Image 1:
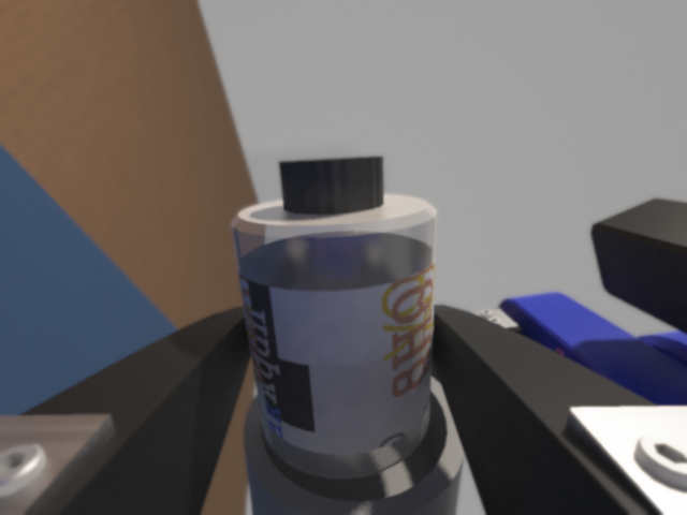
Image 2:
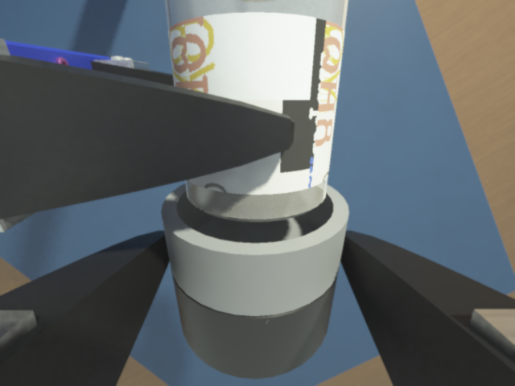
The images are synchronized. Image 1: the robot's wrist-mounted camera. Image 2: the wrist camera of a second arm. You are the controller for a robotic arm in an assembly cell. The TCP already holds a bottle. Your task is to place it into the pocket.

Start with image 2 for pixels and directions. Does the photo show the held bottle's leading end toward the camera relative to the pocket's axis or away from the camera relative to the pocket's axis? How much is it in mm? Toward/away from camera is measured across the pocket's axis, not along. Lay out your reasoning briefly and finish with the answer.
Image 2: leading end at (256, 192), pocket at (255, 197)
Image 1: leading end at (345, 406), pocket at (353, 410)
Let g be the gap along the axis, d the offset away from image 2's camera, and s the offset to the right in image 2
s ≈ 0.4 mm
In image 2 it looks 2.2 mm out along the axis: 0.9 g + 0.43 d = 2.2
In image 1 it looks -2.5 mm across the axis (right is positive): -1.0 d - 0.06 s = -2.5
Solving: g = 1.3 mm, d = 2.5 mm
=> 2.5 mm away
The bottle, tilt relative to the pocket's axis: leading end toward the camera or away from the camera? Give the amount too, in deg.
3° toward
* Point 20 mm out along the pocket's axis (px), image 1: (353, 358)
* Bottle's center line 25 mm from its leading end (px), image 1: (341, 339)
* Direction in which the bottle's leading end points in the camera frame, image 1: [0.05, 0.95, 0.30]
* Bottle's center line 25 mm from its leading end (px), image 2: (256, 127)
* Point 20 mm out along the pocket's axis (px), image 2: (255, 147)
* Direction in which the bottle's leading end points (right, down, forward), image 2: [0.00, 0.93, 0.37]
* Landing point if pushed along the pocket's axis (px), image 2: (256, 195)
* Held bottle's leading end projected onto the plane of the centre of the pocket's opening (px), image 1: (345, 410)
